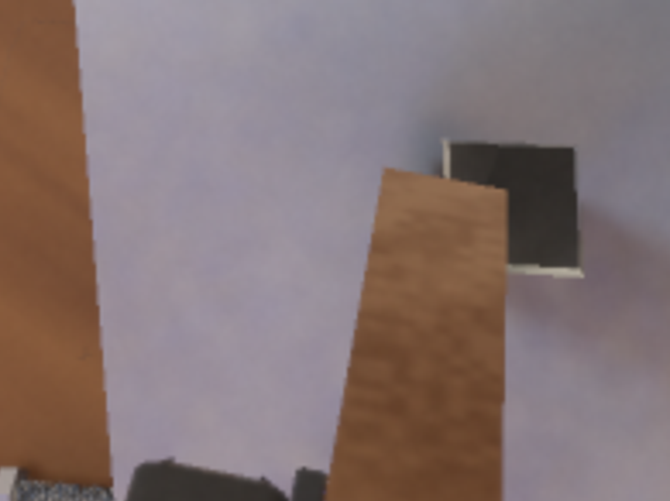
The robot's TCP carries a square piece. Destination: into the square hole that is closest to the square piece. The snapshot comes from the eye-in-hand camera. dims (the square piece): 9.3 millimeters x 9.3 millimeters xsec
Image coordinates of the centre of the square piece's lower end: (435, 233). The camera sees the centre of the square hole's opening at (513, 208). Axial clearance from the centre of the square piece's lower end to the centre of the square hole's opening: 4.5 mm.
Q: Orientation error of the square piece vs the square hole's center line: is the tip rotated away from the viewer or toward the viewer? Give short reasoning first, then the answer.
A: If it were straight, the square piece would be seen about 28° from end-on
It's seen about 25° from end-on
Its back end leans 28 - 25 = 3° toward the viewer, so its tip points away from the viewer
=> away
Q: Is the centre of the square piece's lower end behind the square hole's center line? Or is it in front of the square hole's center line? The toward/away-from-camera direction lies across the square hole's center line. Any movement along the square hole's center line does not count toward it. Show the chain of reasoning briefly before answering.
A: Tip at (435, 233), square hole at (513, 208)
Gap along the axis ≈ 4.5 mm
Pushed straight in, it lands at (447, 207)
Its miss has a component of 26.3 px away from the viewer
Scale that way ≈ 11.99 px/mm
Offset = 26.3 / 11.99 = 2.2 mm
=> behind
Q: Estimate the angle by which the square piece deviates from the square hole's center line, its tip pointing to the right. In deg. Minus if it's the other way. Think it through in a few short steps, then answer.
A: Tip at (435, 233)
30 mm back along its center line: (412, 463)
If it were straight, that would be at (334, 463)
The difference has a component of 72.2 px to the right
At about 17.37 px/mm, that's 72.2 / 17.37 = 4.2 mm
Its back end leans asin(4.2 / 30) = 8° that way, so its tip points to the left
=> -8
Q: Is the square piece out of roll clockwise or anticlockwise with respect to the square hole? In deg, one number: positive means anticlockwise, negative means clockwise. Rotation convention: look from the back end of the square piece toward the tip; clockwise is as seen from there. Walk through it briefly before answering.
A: Across its tip, its midline runs from (381, 223) to (489, 243)
Matched to the square hole, that would run from (381, 234) to (490, 232)
So it's rolled about 12° clockwise
=> -12
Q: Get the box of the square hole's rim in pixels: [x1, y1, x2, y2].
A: [447, 145, 579, 271]
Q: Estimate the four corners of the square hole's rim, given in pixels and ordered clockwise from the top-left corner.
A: (447, 145), (573, 150), (579, 271), (454, 264)
